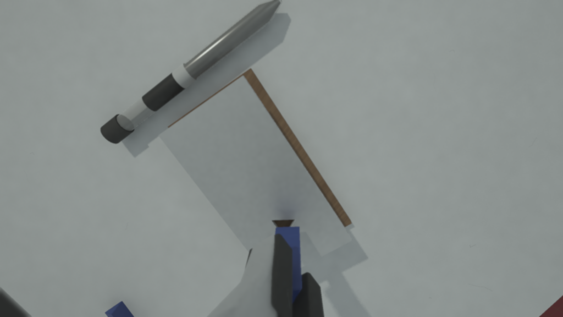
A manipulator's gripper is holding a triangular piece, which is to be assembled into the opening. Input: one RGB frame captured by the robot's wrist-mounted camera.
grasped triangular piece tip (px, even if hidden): (288, 232)
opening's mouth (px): (283, 226)
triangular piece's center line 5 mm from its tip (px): (287, 238)
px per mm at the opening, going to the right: 2.2
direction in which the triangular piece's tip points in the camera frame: [0.04, -0.27, 0.96]
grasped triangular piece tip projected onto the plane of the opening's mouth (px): (288, 227)
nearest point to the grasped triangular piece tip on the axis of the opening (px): (283, 231)

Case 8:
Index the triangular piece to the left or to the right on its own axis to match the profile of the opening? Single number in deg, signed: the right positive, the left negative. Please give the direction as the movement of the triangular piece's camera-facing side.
1
